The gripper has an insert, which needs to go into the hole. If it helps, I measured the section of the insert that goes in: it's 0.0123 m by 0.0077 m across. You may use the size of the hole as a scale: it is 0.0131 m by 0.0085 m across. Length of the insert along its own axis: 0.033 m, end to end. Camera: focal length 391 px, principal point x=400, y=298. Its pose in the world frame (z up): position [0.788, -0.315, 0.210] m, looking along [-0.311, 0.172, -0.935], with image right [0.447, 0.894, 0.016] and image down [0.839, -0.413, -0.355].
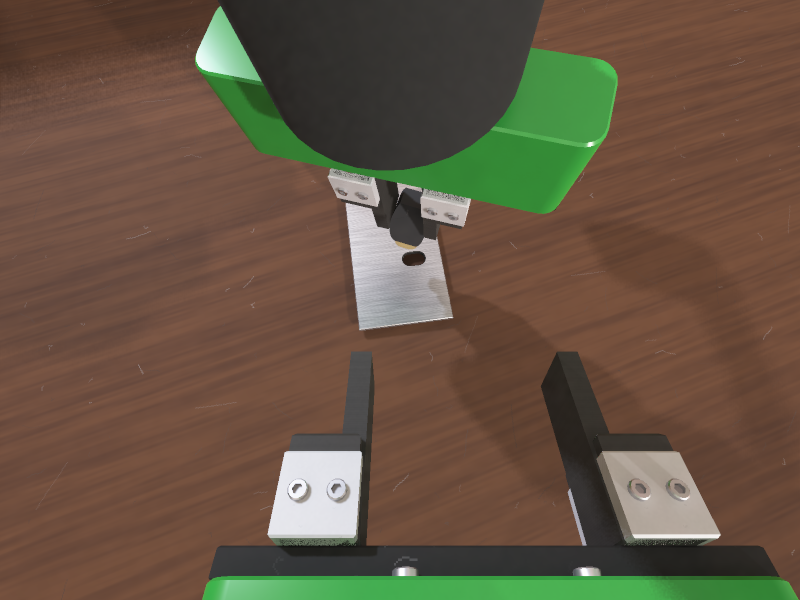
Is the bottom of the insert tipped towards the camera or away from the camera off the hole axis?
towards

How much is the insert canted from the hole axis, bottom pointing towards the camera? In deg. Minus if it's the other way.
8.5

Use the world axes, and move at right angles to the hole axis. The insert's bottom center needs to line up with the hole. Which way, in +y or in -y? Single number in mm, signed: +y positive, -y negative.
5.3

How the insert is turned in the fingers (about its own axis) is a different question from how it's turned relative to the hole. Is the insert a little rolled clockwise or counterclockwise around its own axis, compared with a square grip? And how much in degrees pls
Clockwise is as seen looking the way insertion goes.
0.9 degrees counterclockwise

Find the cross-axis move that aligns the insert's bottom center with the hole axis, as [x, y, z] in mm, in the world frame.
[0.9, 5.3, 0.0]

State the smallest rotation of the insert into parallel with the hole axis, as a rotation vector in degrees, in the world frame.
[8, 5, 0]

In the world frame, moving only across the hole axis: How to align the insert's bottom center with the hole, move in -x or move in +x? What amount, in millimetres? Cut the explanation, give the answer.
0.9 mm +x

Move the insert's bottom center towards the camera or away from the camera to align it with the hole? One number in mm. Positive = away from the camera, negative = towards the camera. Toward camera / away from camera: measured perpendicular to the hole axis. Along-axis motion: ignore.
2.0

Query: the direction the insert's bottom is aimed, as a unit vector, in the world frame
[0.08, -0.15, -0.99]

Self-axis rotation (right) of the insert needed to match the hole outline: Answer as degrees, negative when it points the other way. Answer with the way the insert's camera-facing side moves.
24.1

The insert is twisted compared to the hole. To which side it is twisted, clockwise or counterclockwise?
Clockwise

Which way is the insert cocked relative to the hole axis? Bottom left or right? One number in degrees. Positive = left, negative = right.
4.8

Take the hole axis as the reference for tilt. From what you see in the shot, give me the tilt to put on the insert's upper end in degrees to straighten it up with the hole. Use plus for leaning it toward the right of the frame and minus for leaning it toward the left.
-4.8°

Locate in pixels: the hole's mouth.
x=413, y=258

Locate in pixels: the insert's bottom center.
x=406, y=242

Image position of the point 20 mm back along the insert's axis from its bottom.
x=411, y=217

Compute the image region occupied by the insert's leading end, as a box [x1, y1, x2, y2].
[395, 236, 416, 249]

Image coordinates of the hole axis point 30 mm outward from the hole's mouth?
x=416, y=231

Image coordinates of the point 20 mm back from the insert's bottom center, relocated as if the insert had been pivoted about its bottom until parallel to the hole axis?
x=407, y=222

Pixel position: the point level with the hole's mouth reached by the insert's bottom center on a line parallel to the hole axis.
x=405, y=260

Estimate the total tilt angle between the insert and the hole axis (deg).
9.7
